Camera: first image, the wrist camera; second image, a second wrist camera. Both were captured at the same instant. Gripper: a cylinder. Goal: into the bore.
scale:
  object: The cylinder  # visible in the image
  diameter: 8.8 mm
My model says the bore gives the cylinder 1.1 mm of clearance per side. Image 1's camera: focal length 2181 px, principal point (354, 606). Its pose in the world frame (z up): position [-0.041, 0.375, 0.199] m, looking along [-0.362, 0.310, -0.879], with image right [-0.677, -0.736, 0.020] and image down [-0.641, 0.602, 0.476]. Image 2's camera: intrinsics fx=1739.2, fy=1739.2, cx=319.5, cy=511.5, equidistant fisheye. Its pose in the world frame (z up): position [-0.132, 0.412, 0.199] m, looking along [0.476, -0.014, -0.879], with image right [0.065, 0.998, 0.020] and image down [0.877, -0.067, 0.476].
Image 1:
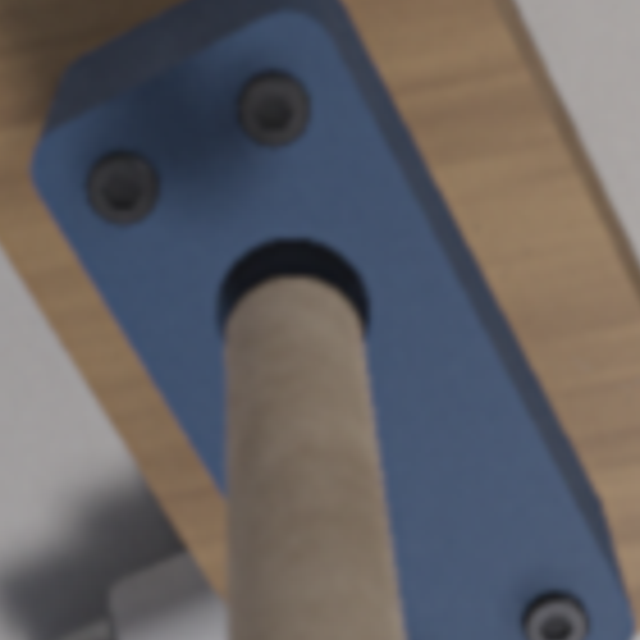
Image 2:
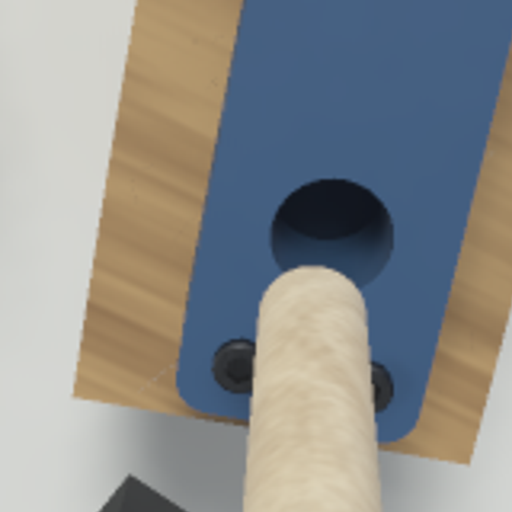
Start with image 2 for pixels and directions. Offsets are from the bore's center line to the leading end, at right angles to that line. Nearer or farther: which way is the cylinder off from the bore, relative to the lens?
Farther
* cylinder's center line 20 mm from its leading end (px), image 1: (303, 479)
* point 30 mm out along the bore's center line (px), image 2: (343, 375)
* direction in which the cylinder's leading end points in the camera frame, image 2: [0.00, -0.45, 0.89]
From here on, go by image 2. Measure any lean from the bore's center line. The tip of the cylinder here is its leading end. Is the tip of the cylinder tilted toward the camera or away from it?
away
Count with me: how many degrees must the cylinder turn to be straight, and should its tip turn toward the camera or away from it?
2 degrees, toward the camera.
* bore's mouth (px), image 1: (292, 311)
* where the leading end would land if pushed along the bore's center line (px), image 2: (310, 260)
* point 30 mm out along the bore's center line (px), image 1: (290, 495)
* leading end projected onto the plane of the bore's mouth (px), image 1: (294, 271)
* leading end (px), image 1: (293, 342)
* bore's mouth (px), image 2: (332, 237)
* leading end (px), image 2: (312, 317)
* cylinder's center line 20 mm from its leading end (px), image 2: (312, 415)
